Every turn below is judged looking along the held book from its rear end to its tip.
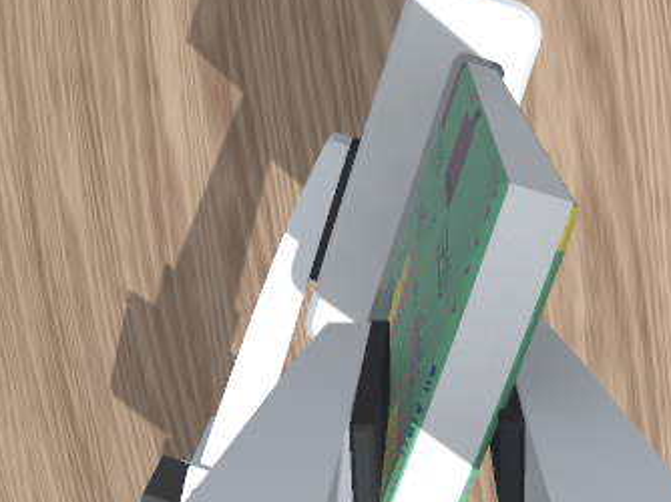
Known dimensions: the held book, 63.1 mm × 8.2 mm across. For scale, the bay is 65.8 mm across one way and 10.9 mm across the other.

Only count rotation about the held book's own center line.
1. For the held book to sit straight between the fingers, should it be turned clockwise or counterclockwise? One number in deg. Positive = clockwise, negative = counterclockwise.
-19

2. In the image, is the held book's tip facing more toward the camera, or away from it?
away
